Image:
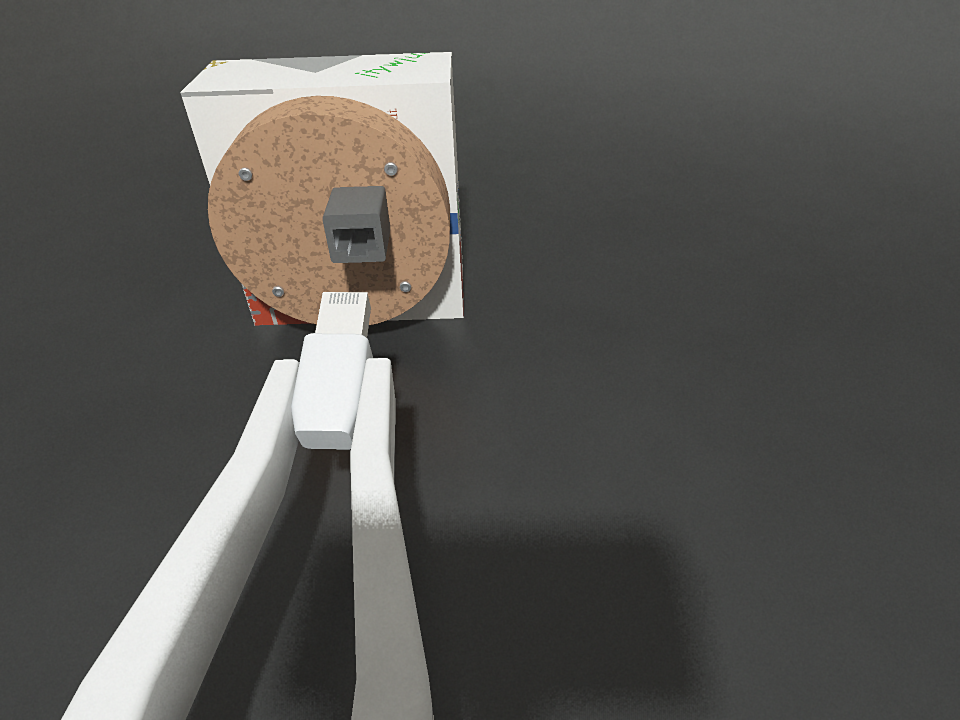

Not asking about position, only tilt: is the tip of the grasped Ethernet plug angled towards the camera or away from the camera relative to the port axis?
towards
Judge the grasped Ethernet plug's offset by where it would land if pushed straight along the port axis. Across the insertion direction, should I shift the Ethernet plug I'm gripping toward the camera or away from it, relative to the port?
I should shift it toward the camera.
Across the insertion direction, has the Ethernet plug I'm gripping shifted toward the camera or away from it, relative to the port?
It has shifted away from the camera.
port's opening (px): [354, 239]
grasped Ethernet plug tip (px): [347, 299]
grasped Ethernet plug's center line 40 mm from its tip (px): [325, 437]
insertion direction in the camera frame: [-0.02, -0.65, 0.76]
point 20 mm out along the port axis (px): [345, 276]
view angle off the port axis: 31°
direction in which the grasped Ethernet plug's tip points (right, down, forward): [0.02, -0.85, 0.52]
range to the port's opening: 19.6 cm
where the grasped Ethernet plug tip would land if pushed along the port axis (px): [359, 248]
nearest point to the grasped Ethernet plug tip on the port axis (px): [341, 289]
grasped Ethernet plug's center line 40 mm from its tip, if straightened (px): [322, 404]
